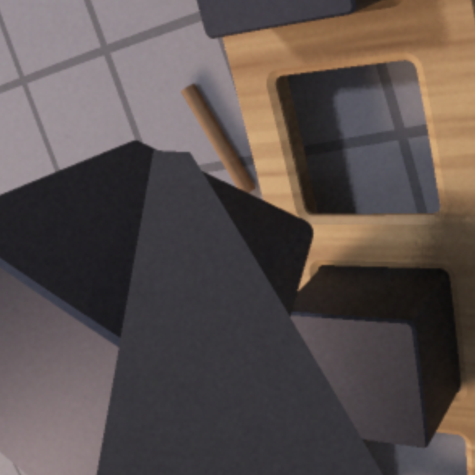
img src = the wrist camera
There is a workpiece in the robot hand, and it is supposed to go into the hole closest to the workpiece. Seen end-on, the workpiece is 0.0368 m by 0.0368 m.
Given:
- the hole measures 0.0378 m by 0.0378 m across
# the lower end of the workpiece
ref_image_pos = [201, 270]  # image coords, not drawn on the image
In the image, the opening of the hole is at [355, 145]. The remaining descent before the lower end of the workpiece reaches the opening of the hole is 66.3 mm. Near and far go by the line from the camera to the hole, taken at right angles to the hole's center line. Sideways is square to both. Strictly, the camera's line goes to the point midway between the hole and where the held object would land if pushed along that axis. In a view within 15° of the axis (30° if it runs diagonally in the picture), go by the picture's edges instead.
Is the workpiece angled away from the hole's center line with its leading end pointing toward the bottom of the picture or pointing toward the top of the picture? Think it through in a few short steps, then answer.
Leading end at [201, 270]
30 mm back along its center line: [80, 348]
If it were straight, that would be at [85, 360]
The difference has a component of 12.4 px toward the top of the picture
At about 6.84 px/mm, that's 12.4 / 6.84 = 1.8 mm
Its back end leans asin(1.8 / 30) = 3° that way, so its leading end points toward the bottom of the picture
Answer: Down

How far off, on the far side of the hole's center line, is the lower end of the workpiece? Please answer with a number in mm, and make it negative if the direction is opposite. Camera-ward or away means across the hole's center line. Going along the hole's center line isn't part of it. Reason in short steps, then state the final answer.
Leading end at [201, 270], hole at [355, 145]
Gap along the axis ≈ 66.3 mm
Pushed straight in, it lands at [355, 144]
Its miss has a component of 0.2 px nearer to the camera
Scale that way ≈ 3.55 px/mm
Offset = 0.2 / 3.55 = 0.1 mm
Answer: -0.1

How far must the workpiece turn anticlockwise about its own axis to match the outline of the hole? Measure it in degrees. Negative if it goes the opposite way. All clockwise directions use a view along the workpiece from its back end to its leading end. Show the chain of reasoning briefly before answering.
Across its leading end, its midline runs from [124, 227] to [287, 317]
Matched to the hole, that would run from [126, 265] to [289, 274]
So it's rolled about 26° clockwise
Answer: 26

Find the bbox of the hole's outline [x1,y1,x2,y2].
[271, 60, 440, 217]

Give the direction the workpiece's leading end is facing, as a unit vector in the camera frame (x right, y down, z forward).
[0.63, -0.31, 0.71]

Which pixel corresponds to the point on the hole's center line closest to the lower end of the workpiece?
[201, 270]

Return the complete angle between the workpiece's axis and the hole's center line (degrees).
4
